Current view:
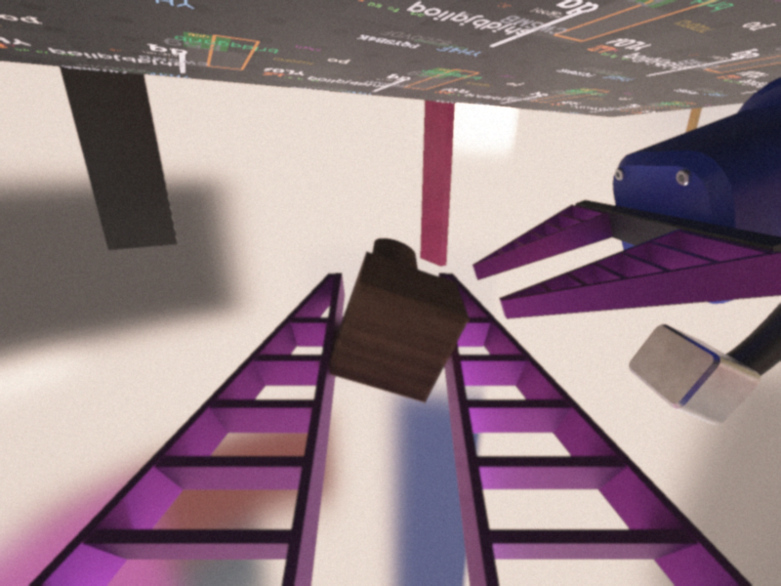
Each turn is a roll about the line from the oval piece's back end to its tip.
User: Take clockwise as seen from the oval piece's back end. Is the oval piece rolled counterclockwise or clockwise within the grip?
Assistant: clockwise
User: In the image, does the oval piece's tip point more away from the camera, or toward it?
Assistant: away
